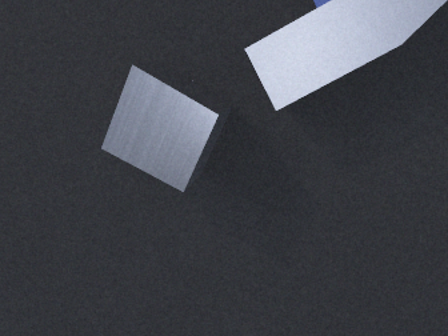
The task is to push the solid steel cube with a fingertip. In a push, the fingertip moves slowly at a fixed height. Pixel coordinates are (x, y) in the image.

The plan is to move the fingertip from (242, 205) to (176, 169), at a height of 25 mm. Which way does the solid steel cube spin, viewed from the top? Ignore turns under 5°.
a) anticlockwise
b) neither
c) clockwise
c
